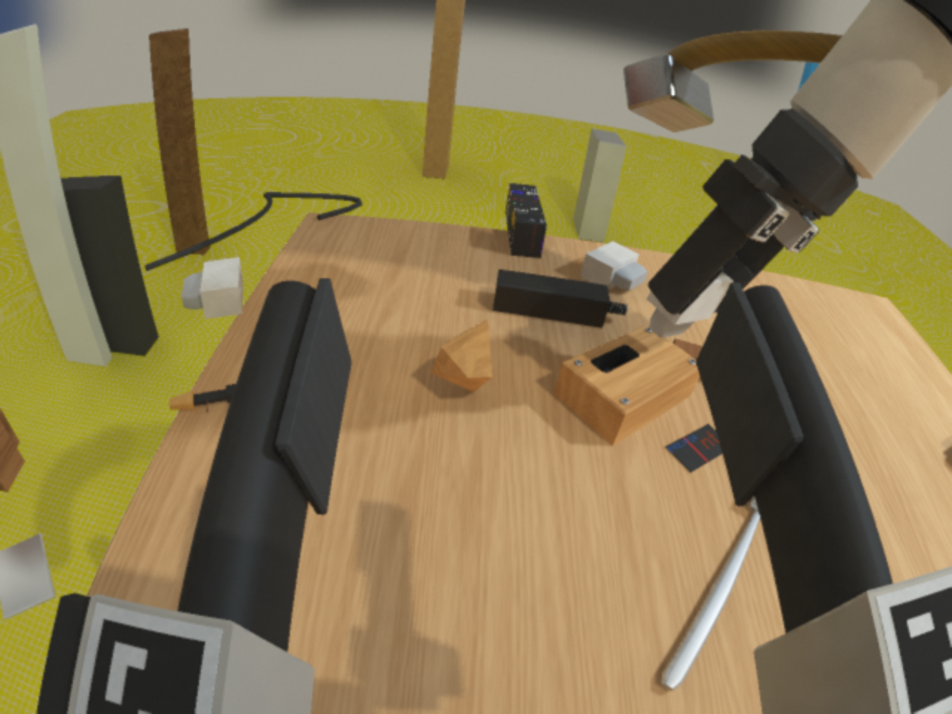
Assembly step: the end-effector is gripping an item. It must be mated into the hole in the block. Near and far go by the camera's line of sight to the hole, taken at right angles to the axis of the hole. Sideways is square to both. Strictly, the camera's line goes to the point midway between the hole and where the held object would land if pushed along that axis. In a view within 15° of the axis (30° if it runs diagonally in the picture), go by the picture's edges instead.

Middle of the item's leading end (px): [666, 330]
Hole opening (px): [615, 358]
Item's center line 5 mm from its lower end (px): [671, 322]
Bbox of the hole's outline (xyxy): [590, 345, 639, 372]
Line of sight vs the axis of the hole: 55 degrees
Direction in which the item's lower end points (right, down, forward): [-0.33, 0.75, 0.57]

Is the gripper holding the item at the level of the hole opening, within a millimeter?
No
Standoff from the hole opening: 2.2 cm
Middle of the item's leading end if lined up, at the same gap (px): [627, 324]
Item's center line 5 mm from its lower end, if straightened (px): [669, 322]
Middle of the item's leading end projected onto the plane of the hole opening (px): [653, 363]

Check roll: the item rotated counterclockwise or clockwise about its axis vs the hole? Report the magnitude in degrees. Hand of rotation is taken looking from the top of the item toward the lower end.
Clockwise, 2 degrees

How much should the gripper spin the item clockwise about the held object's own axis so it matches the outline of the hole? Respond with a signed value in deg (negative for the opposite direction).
-2

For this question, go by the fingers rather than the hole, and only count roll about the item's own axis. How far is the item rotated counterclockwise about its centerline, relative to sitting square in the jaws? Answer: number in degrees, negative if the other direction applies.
0

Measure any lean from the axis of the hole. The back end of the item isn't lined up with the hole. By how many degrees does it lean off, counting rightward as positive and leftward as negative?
+11°

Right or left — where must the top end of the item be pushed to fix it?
It must be pushed to the left.

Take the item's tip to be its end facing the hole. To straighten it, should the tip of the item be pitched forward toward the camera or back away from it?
The tip should be pitched back away from the camera.

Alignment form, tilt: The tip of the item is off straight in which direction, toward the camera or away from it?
The tip is off straight by 7° toward the camera.

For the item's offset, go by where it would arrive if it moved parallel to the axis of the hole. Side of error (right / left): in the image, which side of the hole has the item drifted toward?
Right
